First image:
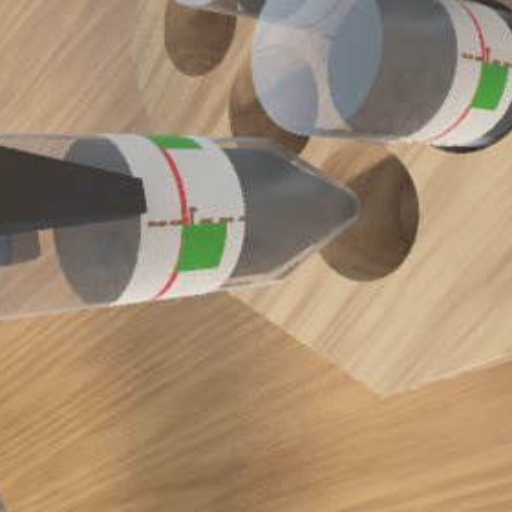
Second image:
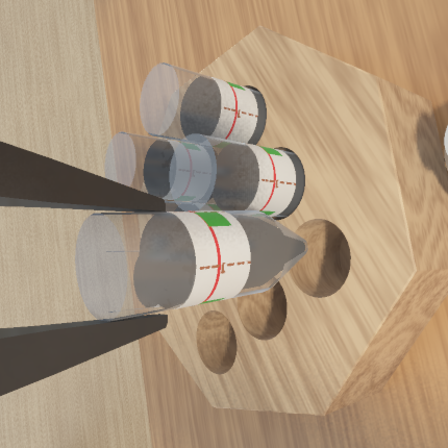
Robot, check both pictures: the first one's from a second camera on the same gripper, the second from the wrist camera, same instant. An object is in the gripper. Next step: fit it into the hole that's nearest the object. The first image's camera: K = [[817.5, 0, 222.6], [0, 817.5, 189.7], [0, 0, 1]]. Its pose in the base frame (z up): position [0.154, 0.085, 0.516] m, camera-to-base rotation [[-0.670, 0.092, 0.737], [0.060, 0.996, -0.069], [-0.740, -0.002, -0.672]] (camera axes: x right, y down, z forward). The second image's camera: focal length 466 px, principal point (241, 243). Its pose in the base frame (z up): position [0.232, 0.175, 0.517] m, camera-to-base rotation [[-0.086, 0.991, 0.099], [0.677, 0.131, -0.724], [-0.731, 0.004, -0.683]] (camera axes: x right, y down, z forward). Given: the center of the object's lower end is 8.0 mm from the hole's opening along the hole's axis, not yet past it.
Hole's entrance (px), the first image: (360, 212)
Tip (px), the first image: (348, 206)
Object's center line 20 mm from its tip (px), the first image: (265, 210)
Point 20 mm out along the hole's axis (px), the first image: (287, 213)
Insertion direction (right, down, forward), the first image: [0.74, 0.00, 0.67]
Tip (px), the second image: (300, 246)
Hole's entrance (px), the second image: (317, 258)
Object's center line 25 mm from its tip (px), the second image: (245, 252)
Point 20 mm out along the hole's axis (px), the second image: (276, 259)
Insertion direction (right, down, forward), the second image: [0.73, 0.00, 0.68]
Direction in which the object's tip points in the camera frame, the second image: [0.72, -0.06, 0.69]
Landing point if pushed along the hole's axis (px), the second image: (316, 246)
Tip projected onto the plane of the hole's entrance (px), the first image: (375, 205)
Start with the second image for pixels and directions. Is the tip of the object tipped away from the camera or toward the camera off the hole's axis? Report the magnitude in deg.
1° away
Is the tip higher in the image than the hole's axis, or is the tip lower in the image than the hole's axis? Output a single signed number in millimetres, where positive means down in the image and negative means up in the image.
-4
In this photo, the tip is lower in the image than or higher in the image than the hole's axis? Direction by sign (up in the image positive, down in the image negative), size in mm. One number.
+4
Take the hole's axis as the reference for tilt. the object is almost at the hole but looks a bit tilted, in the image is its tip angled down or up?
its tip is angled up.
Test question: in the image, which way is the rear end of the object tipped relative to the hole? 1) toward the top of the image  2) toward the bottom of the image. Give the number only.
2
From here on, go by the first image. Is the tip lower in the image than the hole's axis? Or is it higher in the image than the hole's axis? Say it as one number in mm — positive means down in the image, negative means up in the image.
-1
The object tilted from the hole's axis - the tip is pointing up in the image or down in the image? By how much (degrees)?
1° up
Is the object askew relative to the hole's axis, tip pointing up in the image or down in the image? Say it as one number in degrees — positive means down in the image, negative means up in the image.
-1
